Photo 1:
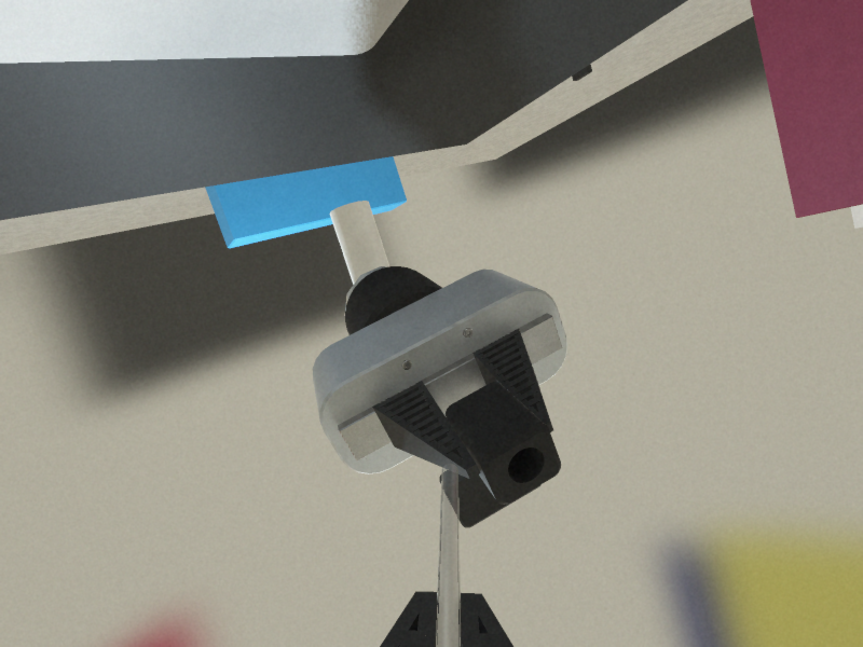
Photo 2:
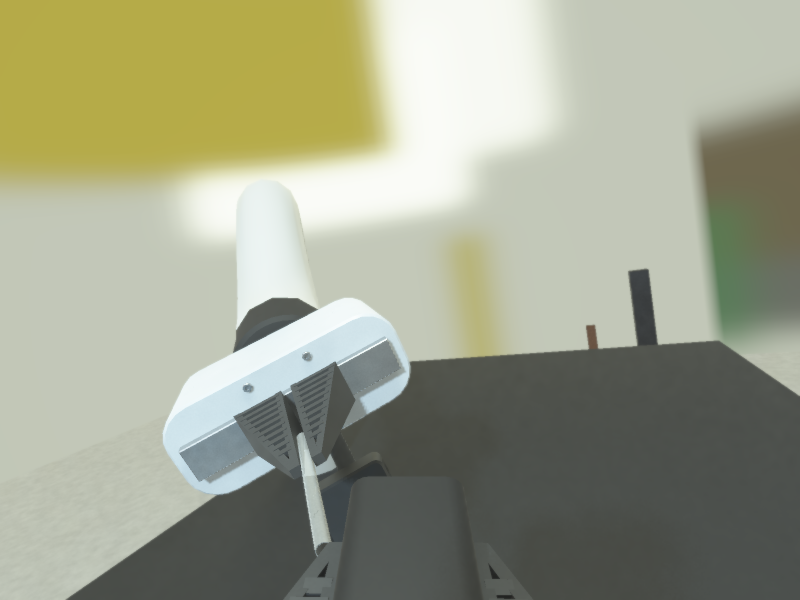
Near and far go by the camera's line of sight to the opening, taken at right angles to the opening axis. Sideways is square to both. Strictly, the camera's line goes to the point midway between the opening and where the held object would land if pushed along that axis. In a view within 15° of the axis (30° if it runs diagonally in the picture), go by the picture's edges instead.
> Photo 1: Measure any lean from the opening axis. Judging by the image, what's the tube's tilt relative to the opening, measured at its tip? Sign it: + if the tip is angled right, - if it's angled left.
17°
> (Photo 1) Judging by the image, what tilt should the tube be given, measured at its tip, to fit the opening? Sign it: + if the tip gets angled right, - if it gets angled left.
-17°
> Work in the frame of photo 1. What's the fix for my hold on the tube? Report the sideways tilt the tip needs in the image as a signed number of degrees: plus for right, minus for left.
-17°
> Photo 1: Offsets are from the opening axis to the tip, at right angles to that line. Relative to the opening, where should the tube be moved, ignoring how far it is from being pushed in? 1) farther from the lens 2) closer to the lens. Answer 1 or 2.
1
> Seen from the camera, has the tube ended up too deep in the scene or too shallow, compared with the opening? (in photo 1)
Too shallow
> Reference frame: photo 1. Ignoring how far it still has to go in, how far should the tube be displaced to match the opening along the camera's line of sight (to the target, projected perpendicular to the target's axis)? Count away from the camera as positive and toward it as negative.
+25.8 mm
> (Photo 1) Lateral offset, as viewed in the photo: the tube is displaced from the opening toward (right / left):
Left
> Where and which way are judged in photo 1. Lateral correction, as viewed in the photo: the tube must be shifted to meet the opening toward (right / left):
Right
